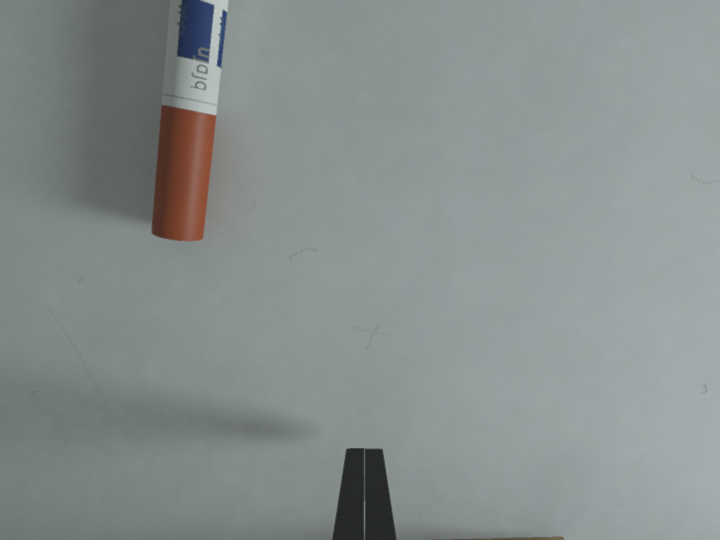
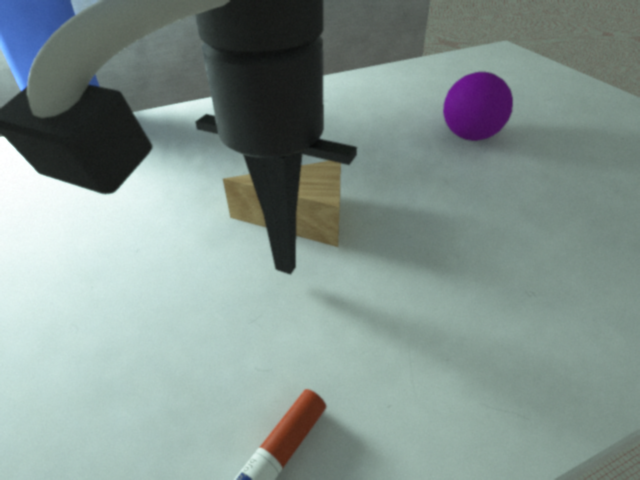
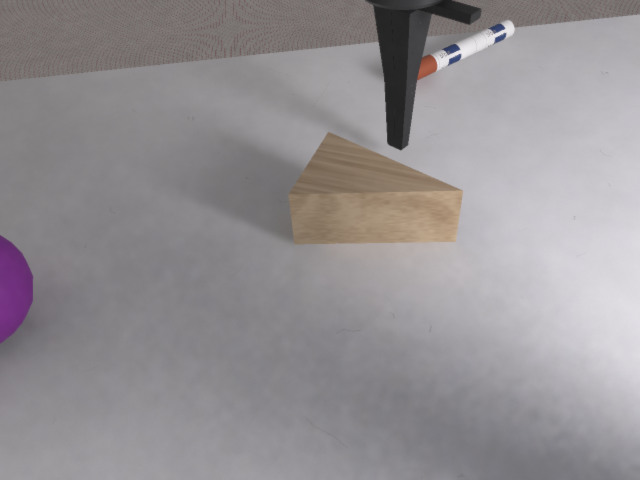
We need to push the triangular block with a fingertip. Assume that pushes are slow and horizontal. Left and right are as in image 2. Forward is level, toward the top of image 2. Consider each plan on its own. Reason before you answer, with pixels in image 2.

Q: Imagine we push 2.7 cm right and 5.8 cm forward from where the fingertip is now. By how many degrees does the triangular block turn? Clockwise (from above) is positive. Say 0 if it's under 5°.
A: Center of mass: (301, 200)
Path: (285, 269) to (321, 219)
Looking along the push, its line passes 2.1 cm right of the center of mass.
Pushing on the right turns it counterclockwise.
Answer: -20

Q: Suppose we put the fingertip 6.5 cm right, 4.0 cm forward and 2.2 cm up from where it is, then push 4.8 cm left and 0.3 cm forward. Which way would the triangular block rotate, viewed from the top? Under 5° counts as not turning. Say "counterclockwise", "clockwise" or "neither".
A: Center of mass: (301, 200)
Path: (371, 211) to (309, 210)
Looking along the push, its line passes 2.8 cm left of the center of mass.
Pushing on the left turns it clockwise.
Answer: clockwise

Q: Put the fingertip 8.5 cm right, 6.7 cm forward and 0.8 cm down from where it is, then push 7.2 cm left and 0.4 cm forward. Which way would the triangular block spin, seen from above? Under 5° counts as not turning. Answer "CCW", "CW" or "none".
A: Center of mass: (301, 200)
Path: (389, 218) to (306, 216)
The line of the push goes through the center of mass.
That leaves almost no lever to turn it.
Answer: none

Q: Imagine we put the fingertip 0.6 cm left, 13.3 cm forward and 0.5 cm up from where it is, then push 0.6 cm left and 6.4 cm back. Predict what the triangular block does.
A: Center of mass: (301, 200)
Path: (287, 165) to (276, 206)
Looking along the push, its line passes 2.1 cm right of the center of mass.
Pushing on the right turns it counterclockwise.
Answer: It slides, and turns counterclockwise by about 30° (seen from above).

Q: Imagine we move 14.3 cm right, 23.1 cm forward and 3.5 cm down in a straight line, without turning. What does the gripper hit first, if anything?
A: Path of the gripper's tip: (285, 269) to (419, 147)
Height above the table: 1.2 cm to -2.3 cm
After 4.5 cm, a finger hits the triangular block at (309, 199).
Answer: The triangular block

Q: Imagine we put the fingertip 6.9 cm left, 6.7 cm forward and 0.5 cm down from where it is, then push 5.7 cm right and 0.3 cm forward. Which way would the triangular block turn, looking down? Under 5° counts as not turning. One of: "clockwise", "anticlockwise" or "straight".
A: Center of mass: (301, 200)
Path: (210, 217) to (276, 215)
Looking along the push, its line passes 0.1 cm right of the center of mass.
The fingertip meets that side 65° from head-on, so it slides along it, and the force ends up left of the center of mass.
That turns it clockwise.
Answer: clockwise
